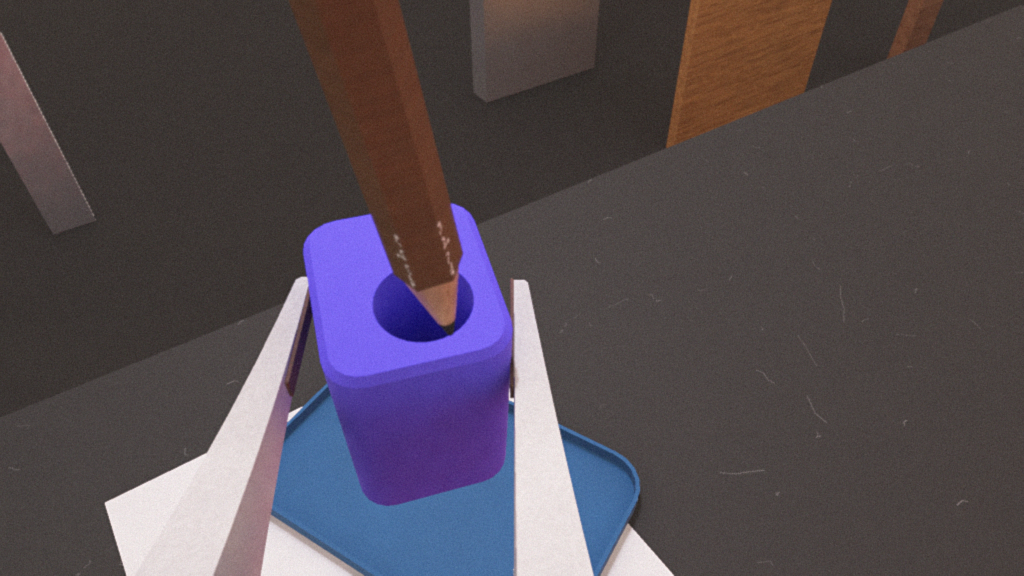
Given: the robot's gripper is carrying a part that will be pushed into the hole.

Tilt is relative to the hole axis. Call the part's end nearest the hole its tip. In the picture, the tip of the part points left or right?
right
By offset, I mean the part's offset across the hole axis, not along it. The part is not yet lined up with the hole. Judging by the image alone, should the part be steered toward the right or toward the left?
Toward the left
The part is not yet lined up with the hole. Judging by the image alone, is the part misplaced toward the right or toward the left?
Toward the right
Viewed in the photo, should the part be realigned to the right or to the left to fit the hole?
Left
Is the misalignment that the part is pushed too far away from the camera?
No
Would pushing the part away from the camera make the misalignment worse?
No
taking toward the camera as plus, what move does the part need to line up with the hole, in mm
-11.3 mm
